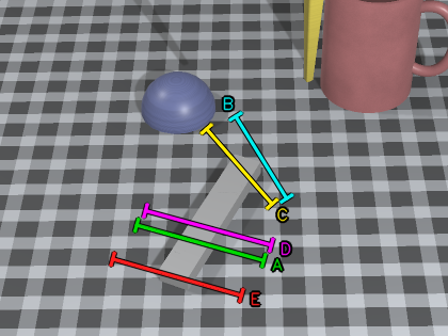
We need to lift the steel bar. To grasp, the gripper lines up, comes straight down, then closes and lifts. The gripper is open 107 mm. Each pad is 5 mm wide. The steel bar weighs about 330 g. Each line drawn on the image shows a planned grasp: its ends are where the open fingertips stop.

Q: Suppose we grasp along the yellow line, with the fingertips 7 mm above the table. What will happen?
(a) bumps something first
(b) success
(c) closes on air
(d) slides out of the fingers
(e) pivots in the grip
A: d
